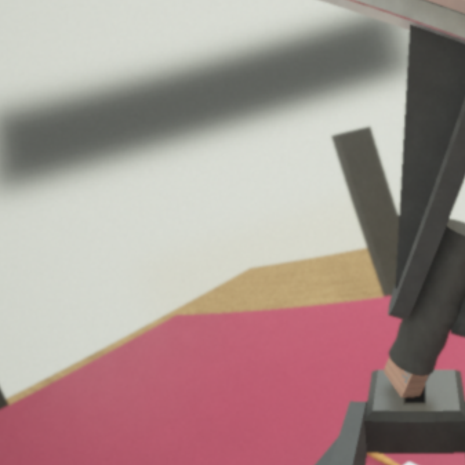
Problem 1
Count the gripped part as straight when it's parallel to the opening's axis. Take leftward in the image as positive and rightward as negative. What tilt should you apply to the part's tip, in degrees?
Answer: -19.5°
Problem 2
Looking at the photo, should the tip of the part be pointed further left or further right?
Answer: It should be pointed further right.
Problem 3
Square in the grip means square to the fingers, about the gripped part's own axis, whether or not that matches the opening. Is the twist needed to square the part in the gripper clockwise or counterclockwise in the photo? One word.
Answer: clockwise
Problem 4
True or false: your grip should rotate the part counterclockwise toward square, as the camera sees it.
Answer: False
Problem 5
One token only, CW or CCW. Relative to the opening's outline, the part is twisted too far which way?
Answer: CCW
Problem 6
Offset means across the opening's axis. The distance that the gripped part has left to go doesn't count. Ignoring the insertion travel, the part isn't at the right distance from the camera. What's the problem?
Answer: It's too far from the camera.
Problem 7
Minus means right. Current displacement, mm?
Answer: 4.1 mm
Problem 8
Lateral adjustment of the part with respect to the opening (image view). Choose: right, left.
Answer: Right
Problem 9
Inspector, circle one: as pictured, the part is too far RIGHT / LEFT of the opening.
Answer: Left
